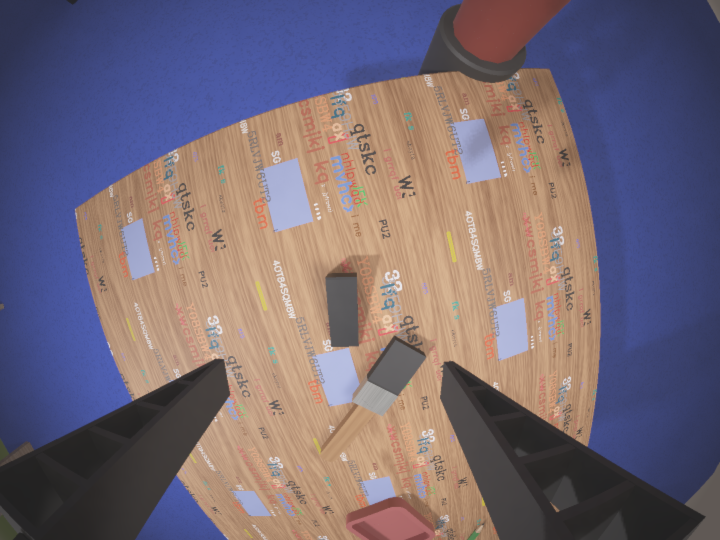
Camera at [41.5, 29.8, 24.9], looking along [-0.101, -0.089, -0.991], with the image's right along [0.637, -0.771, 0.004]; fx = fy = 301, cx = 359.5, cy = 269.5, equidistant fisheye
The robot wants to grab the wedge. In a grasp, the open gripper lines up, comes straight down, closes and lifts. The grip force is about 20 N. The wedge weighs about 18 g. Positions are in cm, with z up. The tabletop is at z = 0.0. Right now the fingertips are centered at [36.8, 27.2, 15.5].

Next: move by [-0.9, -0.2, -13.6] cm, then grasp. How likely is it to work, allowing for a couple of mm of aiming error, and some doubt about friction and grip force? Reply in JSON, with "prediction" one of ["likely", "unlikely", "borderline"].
{"prediction": "borderline"}

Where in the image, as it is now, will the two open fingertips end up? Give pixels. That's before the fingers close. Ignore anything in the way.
[292, 307] and [391, 307]
